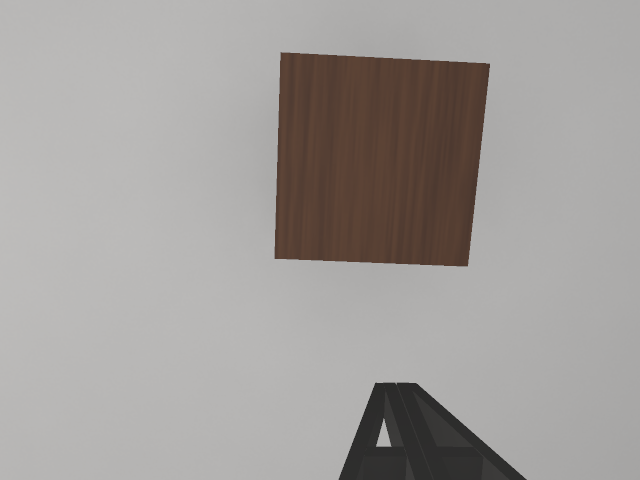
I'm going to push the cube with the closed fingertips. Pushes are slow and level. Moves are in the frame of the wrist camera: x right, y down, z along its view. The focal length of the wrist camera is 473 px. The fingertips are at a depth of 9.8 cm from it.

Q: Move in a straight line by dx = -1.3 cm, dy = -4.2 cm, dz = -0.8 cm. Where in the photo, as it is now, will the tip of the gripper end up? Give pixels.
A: (331, 189)

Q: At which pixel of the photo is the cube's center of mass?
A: (366, 161)

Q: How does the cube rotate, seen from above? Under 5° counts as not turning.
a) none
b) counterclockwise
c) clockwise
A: c
